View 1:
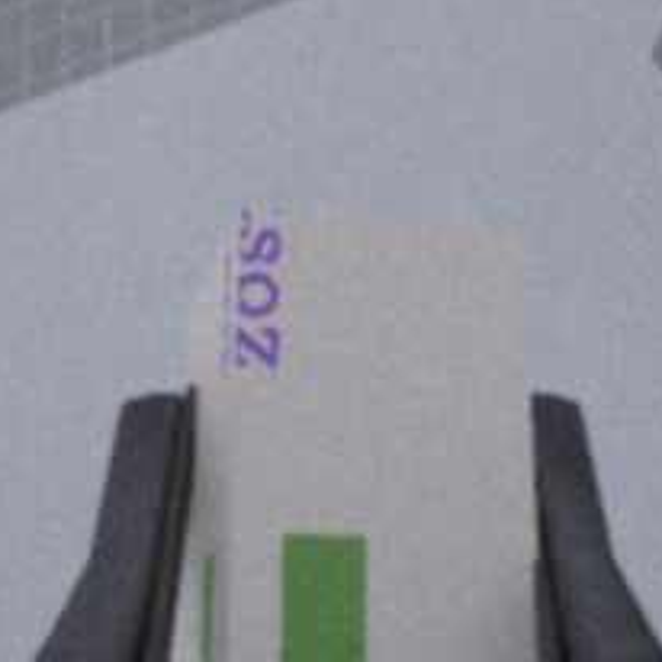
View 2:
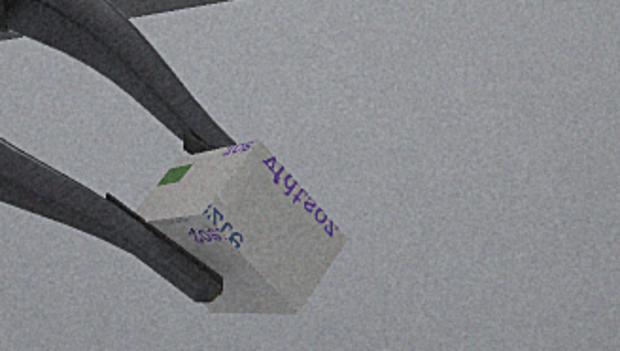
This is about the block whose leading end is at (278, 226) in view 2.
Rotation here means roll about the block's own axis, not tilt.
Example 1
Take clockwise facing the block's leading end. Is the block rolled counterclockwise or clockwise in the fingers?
Counterclockwise
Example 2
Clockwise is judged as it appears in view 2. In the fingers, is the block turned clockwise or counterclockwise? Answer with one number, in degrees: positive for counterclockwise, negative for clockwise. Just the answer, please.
11.3
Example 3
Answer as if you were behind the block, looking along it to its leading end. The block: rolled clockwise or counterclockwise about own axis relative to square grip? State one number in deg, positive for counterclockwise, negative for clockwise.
-11.3
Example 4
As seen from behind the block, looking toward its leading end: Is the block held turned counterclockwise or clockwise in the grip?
Clockwise
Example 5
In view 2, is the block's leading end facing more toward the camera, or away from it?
Toward
